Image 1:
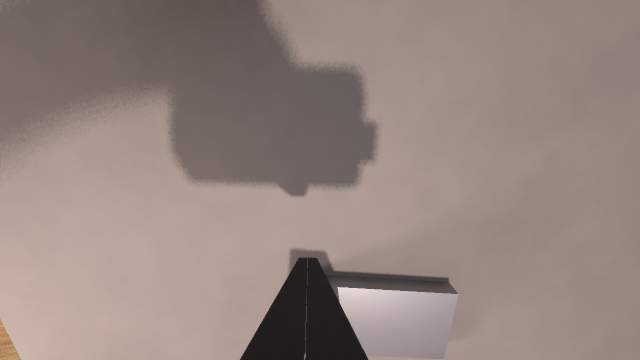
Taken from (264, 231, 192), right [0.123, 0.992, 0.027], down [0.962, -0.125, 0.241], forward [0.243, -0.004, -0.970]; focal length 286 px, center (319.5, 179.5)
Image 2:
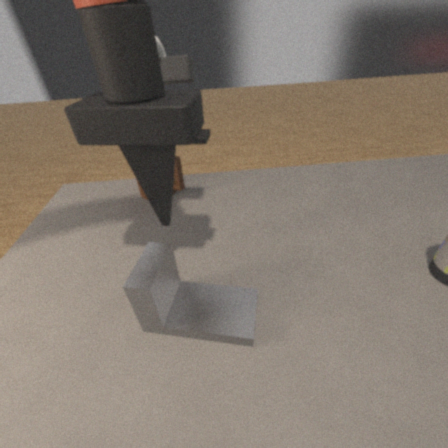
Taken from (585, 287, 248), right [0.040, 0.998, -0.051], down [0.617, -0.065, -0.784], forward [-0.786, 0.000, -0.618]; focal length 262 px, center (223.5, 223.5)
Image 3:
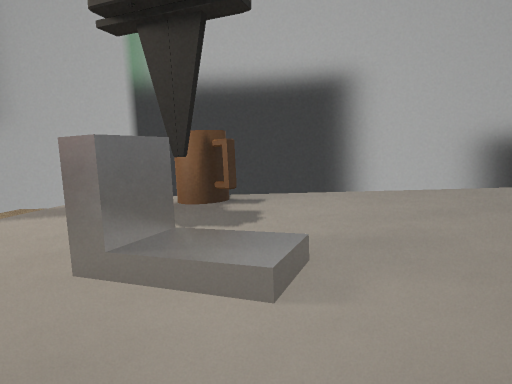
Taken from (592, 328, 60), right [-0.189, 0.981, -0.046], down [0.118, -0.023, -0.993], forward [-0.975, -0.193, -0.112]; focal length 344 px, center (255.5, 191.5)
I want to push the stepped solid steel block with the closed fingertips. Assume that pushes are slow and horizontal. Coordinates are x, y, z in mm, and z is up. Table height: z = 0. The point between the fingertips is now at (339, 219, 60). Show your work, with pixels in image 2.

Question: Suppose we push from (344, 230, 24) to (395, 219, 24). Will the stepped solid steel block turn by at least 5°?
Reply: Center of mass: (181, 297)
Path: (179, 248) to (165, 281)
Looking along the push, its line passes 24 mm right of the center of mass.
Pushing on the right turns it counterclockwise.
Answer: Yes.
